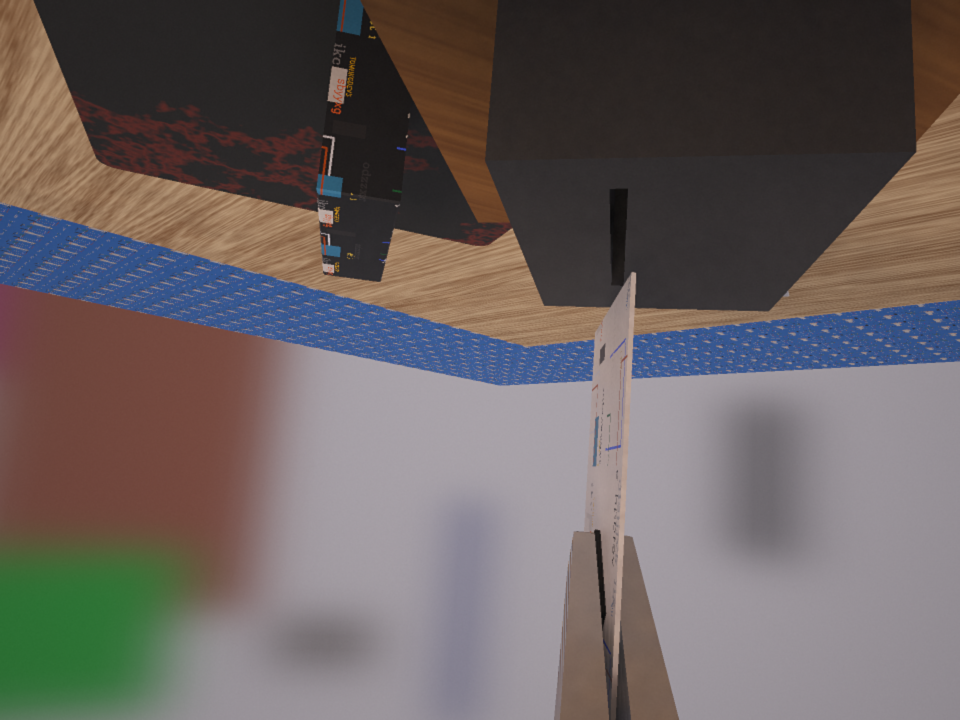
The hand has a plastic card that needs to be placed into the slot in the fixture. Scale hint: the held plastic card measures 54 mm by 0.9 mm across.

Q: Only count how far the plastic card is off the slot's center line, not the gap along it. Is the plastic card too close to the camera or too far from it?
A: Too far
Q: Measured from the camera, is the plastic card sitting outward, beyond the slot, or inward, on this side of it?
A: Outward
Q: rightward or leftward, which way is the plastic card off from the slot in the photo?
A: leftward
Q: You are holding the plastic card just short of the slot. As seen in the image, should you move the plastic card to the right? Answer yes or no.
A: Yes
